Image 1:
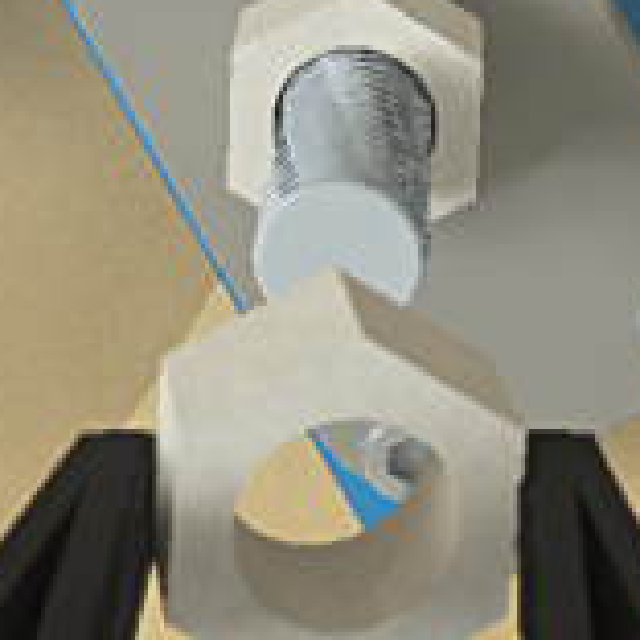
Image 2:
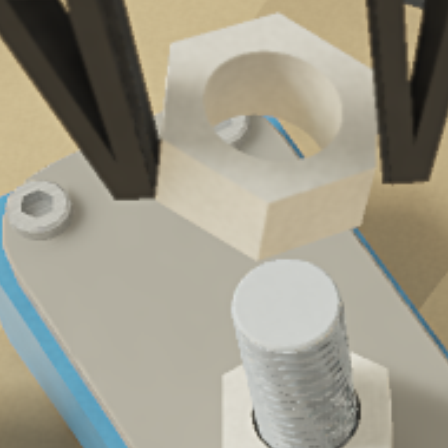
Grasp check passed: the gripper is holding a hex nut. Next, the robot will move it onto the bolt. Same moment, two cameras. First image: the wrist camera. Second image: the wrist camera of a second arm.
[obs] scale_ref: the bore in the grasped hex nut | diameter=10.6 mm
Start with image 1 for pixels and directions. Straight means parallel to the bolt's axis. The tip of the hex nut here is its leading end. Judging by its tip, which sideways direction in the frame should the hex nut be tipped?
Right
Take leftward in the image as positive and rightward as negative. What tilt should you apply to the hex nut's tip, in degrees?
-11°
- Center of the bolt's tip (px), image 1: [339, 262]
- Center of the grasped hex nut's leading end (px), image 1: [319, 443]
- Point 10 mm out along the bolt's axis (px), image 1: [331, 339]
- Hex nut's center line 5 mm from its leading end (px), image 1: [335, 491]
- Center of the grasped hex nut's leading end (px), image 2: [262, 168]
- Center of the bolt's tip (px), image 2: [286, 302]
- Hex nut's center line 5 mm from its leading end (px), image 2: [268, 131]
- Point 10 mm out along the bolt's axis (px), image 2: [276, 243]
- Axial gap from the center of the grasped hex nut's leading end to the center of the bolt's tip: 22 mm
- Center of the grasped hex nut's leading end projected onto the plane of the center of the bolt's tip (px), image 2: [286, 302]
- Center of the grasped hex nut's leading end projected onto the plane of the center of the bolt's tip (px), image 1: [339, 262]
